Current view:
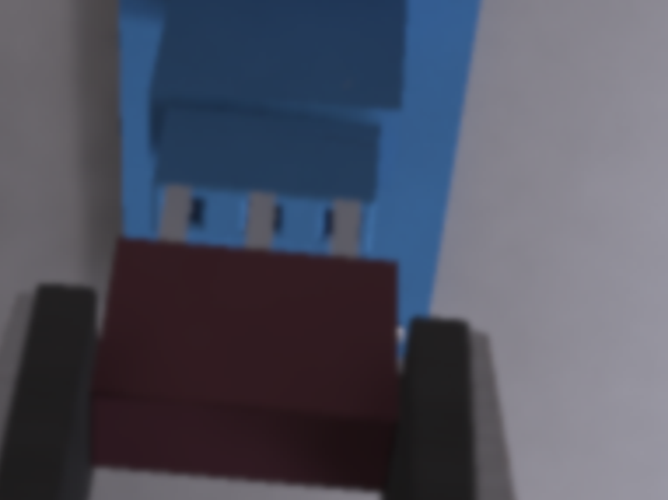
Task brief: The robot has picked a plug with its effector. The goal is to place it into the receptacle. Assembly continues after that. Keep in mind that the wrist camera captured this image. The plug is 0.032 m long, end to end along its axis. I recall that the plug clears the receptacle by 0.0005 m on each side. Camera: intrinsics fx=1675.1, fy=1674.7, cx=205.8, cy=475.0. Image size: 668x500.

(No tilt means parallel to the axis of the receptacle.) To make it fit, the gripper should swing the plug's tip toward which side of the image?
Right

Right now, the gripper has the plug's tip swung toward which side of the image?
Left

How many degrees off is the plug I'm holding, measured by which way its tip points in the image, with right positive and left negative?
-1.6°

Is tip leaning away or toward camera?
away

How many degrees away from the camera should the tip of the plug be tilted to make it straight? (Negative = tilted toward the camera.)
-1.6°

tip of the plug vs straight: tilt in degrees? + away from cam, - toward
+1.6°

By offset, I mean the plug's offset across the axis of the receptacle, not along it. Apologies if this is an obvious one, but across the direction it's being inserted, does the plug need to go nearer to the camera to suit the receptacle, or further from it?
further

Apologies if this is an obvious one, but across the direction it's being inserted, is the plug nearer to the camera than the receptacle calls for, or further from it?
nearer
